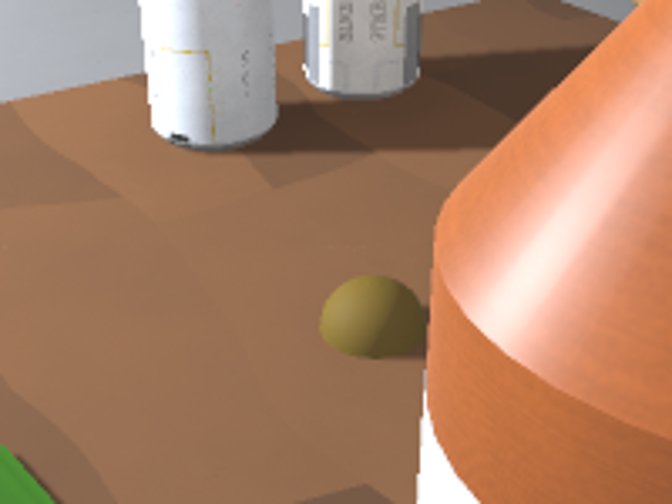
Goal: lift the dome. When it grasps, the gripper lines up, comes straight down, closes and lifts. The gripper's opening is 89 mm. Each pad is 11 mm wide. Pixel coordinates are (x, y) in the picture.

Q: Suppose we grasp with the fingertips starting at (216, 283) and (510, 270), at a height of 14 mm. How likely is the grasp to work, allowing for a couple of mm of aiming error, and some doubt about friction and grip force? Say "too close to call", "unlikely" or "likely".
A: unlikely
